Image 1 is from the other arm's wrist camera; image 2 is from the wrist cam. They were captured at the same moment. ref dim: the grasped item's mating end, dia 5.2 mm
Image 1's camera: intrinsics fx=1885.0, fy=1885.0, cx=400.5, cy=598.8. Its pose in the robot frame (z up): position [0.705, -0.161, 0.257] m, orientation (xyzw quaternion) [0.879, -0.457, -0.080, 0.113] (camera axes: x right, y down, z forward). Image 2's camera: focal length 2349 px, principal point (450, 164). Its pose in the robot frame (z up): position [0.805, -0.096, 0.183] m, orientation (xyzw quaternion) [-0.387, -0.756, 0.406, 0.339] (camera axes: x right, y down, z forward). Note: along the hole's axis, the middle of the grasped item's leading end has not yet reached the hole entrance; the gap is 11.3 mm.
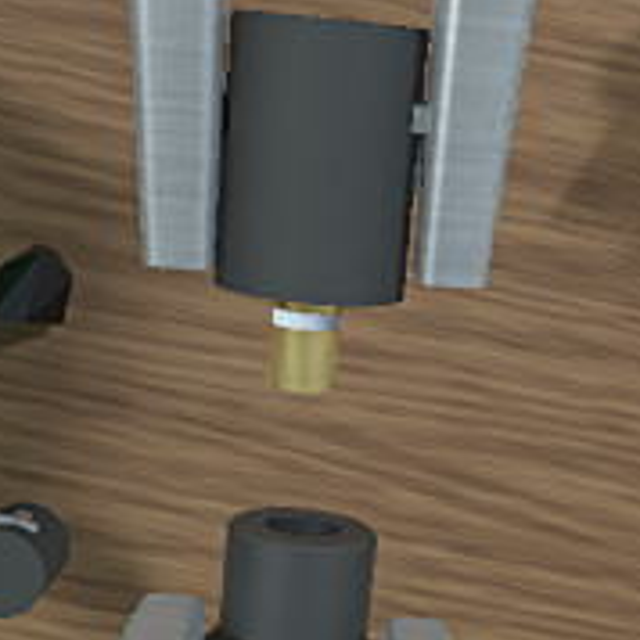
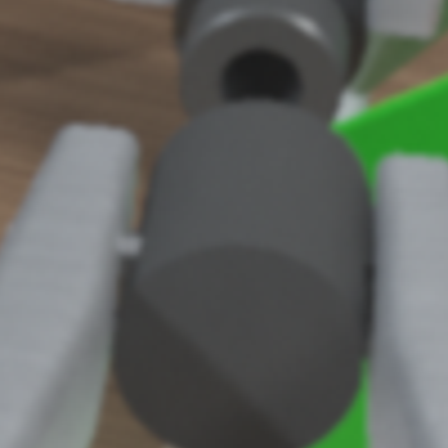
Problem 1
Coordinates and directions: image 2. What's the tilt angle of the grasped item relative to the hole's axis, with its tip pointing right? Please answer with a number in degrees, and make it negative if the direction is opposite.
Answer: -0.5
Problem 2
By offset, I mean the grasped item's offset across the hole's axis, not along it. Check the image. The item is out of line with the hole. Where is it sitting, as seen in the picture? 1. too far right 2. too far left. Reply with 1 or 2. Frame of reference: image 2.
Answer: 1
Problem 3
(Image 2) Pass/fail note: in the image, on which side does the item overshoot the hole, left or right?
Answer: Right
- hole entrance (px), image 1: (303, 526)
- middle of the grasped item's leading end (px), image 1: (301, 386)
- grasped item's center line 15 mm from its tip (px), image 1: (316, 193)
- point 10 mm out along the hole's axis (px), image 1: (314, 404)
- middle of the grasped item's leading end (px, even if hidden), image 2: (266, 154)
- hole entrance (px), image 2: (260, 87)
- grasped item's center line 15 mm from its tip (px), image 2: (252, 255)
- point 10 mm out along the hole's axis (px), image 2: (250, 145)
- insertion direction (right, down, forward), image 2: [0.00, -0.43, 0.90]
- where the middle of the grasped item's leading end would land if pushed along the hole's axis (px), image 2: (277, 87)
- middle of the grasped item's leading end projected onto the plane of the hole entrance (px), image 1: (288, 525)
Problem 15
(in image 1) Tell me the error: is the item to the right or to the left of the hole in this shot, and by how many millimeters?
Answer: To the left, 1 millimeter
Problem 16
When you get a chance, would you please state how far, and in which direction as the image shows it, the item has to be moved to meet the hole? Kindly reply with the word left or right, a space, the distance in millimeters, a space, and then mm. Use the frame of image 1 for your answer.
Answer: right 1 mm
